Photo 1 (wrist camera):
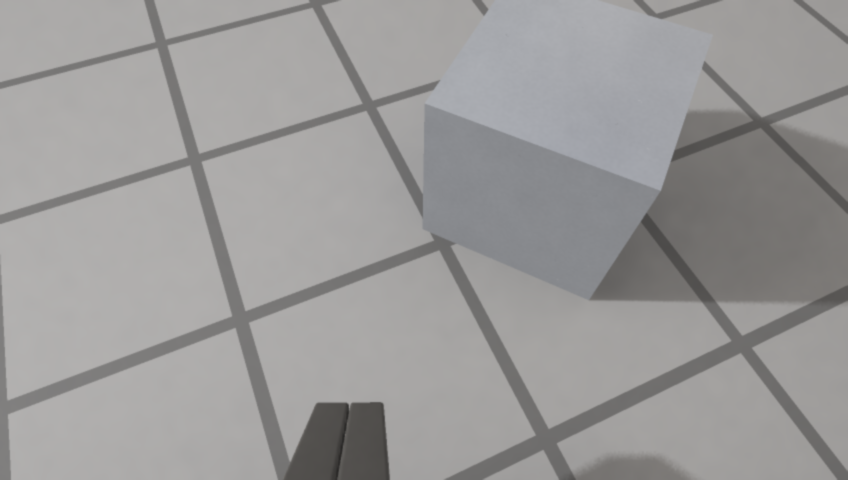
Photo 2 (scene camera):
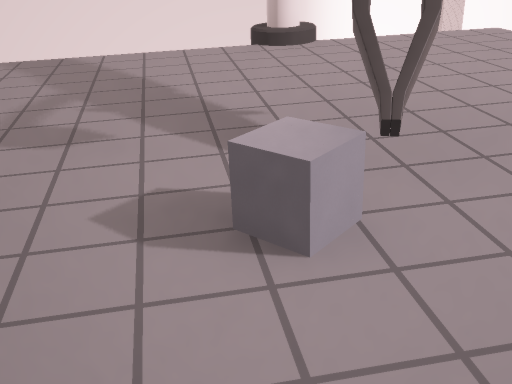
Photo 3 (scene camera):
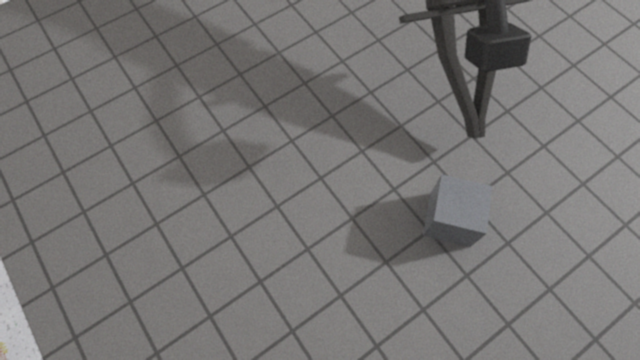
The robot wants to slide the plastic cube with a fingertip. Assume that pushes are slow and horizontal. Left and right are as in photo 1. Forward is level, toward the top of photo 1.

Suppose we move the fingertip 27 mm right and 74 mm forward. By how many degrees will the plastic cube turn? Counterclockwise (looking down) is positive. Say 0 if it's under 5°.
-39

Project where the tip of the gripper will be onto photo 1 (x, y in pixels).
[495, 98]

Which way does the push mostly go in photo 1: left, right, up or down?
up

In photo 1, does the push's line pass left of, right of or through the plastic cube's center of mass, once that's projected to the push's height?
Left of it
